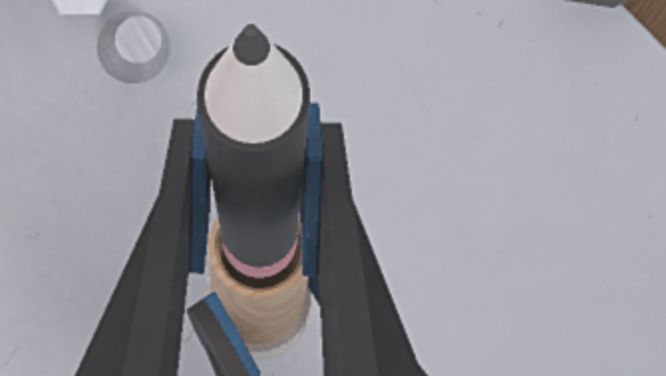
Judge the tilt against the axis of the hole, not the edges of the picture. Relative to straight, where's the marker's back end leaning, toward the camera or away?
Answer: It's leaning toward the camera.

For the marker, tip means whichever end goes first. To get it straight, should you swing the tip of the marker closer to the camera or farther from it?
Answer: closer
